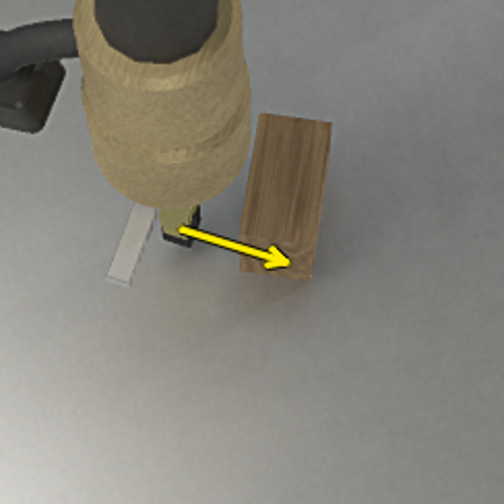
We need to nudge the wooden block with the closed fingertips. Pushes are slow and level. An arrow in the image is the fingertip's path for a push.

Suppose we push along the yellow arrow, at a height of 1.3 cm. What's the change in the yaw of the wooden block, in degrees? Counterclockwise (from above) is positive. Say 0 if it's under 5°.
41
